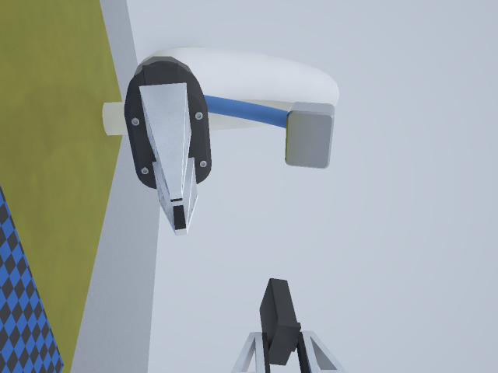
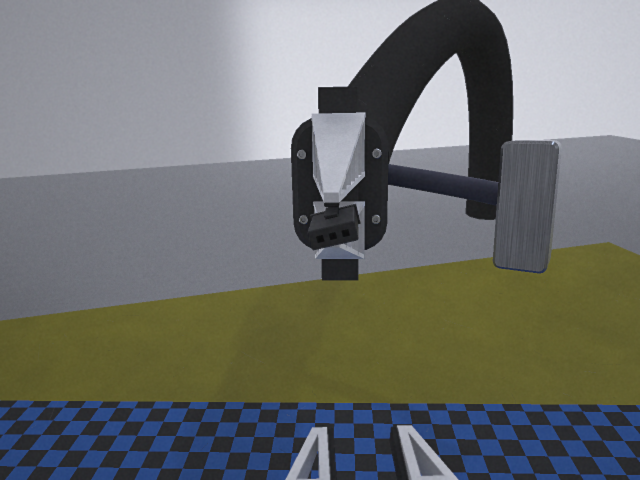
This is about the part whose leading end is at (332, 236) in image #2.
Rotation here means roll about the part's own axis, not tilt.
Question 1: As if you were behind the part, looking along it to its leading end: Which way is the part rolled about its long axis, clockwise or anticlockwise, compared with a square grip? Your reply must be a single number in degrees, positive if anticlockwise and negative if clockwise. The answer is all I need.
-13
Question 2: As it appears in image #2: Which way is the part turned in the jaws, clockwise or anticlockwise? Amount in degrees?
Anticlockwise, 13°
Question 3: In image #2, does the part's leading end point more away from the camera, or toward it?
Toward
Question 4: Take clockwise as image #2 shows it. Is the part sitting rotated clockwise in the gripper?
No
